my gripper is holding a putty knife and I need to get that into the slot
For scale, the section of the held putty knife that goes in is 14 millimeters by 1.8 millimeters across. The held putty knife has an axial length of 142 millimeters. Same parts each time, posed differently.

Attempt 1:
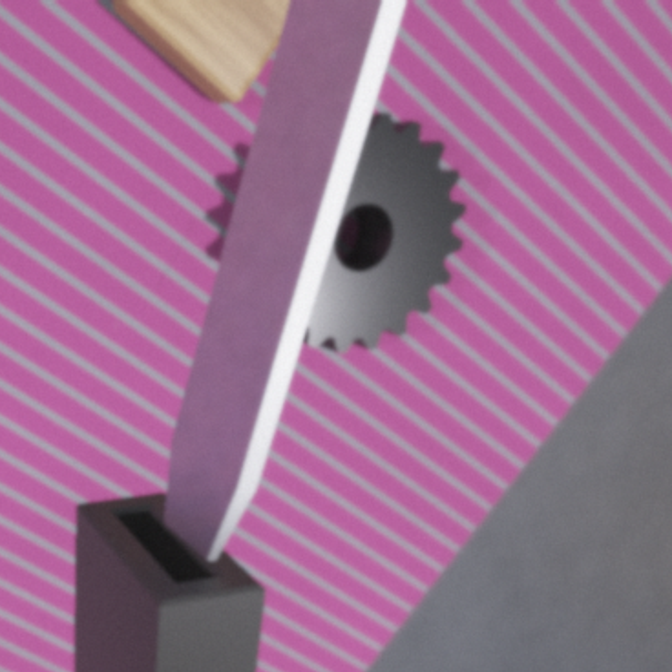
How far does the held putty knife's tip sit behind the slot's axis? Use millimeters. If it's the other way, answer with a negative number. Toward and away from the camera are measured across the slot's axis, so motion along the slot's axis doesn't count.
-1
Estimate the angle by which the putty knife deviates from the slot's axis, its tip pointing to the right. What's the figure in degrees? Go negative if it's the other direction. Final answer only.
-11
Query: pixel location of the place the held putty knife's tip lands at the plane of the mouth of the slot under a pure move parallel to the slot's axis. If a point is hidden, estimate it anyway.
[188, 545]
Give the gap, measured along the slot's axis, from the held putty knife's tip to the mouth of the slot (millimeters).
0

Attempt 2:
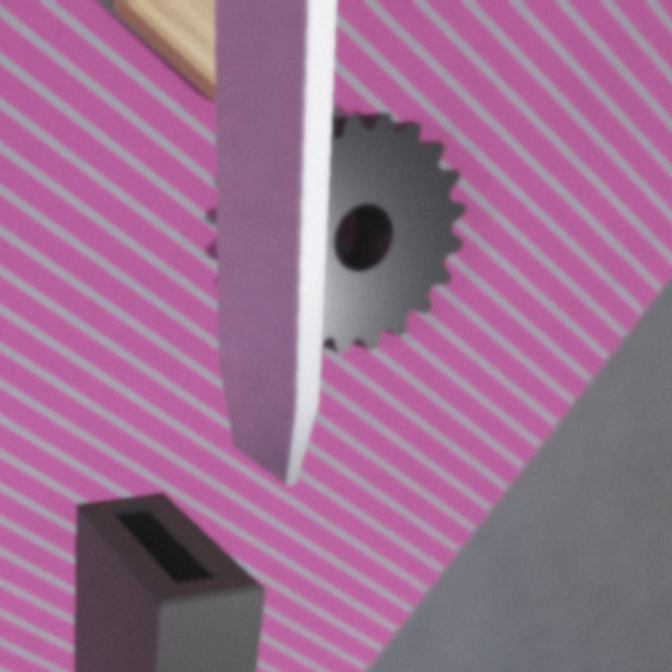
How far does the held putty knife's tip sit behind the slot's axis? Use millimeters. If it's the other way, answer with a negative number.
-4
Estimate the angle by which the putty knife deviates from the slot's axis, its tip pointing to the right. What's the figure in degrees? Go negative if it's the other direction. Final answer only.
5
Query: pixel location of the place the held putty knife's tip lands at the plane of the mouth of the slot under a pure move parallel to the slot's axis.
[252, 564]
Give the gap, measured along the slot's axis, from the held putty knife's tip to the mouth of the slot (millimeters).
10
